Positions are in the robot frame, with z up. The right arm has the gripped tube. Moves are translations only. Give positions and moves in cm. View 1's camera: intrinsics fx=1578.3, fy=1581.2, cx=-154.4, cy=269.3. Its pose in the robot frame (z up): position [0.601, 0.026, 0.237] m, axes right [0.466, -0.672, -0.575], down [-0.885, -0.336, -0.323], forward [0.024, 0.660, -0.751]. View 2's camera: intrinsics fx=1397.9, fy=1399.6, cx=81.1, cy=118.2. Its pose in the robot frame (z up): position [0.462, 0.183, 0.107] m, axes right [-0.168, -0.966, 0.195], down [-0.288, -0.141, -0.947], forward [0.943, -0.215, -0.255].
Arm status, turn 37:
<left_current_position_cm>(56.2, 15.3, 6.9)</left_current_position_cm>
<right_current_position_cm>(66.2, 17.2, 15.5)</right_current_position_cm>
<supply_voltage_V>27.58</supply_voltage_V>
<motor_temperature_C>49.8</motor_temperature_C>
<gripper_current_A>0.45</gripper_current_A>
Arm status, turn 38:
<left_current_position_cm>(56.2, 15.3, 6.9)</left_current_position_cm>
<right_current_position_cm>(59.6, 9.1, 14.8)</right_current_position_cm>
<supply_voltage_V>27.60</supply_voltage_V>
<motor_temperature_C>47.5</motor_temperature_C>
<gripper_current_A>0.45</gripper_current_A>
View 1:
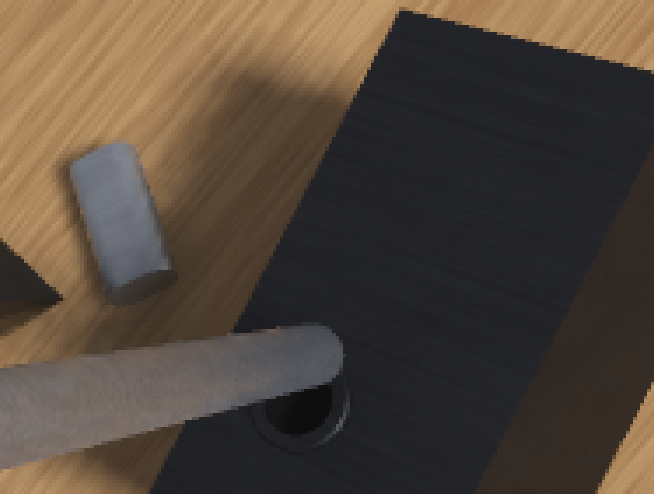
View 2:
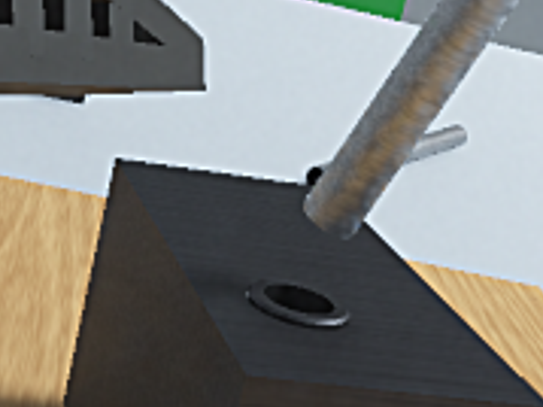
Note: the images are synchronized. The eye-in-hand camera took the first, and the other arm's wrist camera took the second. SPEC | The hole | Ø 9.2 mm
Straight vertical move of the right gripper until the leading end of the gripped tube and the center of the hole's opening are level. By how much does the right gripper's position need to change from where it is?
(0.0, 0.0, -1.0)
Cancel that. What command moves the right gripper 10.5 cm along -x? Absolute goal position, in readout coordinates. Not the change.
(49.1, 9.1, 14.8)
